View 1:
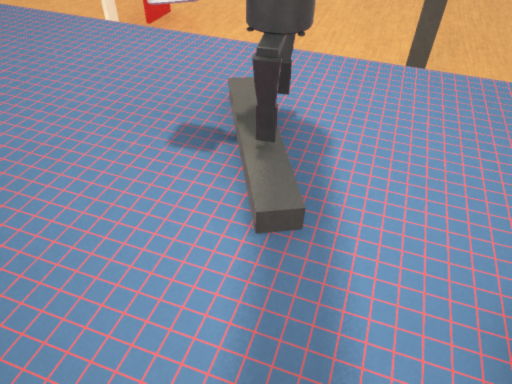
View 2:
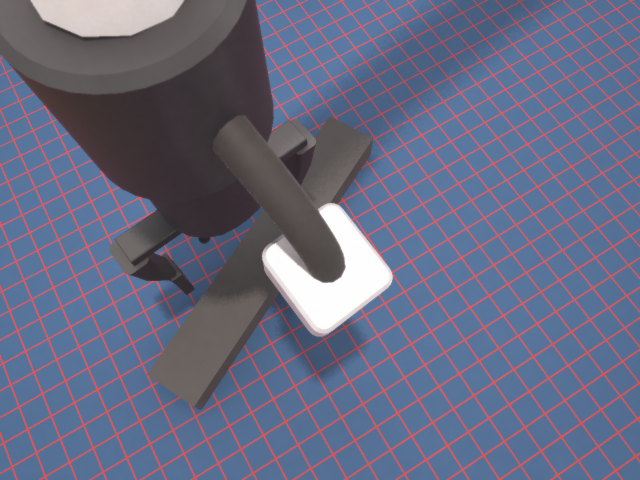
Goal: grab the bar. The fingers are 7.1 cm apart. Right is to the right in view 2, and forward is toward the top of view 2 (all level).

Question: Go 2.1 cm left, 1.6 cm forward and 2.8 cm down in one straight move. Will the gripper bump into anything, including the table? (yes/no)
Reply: yes
